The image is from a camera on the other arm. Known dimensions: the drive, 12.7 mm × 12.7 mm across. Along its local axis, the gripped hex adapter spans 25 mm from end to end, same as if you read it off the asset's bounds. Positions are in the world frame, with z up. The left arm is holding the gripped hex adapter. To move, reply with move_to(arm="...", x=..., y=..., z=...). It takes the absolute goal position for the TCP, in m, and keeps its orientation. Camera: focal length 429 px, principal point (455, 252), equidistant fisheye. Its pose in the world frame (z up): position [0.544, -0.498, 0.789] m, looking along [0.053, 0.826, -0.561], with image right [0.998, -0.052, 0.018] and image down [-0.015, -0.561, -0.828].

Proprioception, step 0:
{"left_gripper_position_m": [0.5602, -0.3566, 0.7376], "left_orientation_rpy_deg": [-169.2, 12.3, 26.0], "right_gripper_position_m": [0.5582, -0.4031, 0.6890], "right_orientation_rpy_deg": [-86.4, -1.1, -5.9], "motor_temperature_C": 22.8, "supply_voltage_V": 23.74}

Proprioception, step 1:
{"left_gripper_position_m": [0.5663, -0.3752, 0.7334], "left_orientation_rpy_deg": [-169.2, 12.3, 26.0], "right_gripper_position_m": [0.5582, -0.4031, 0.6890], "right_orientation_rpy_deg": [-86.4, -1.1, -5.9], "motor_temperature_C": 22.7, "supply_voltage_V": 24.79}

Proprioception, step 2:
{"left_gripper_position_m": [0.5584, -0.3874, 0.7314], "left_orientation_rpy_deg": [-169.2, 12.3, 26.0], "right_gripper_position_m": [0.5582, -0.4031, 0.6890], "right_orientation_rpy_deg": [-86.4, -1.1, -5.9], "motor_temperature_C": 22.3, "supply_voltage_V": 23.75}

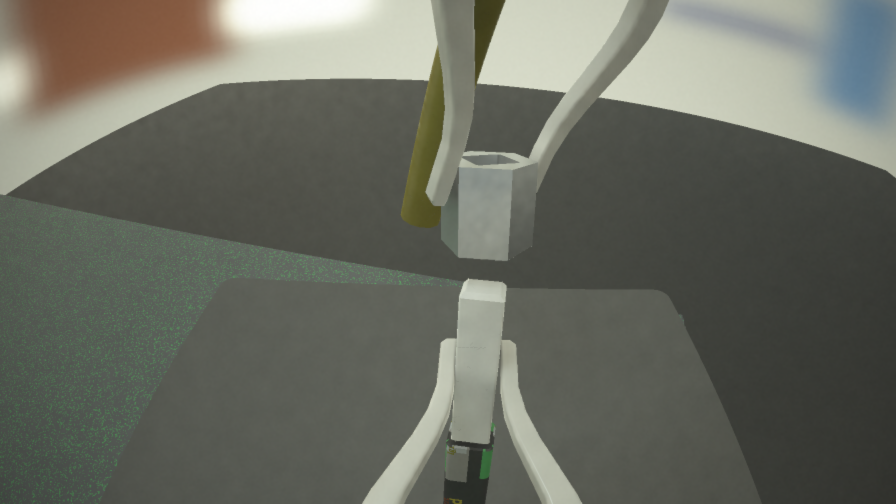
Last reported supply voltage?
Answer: 23.75 V

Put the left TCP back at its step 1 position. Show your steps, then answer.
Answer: Now at [0.5584, -0.3874, 0.7314]
Move by [0.0079, 0.0122, 0.0020]
x: 0.5584 + 0.0079 = 0.5663
y: -0.3874 + 0.0122 = -0.3752
z: 0.7314 + 0.0020 = 0.7334
So: move_to(arm="left", x=0.5663, y=-0.3752, z=0.7334)

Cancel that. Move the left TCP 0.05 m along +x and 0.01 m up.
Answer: move_to(arm="left", x=0.6084, y=-0.3874, z=0.7414)

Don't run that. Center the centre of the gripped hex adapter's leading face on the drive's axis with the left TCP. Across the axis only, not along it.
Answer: move_to(arm="left", x=0.5572, y=-0.3970, z=0.7342)
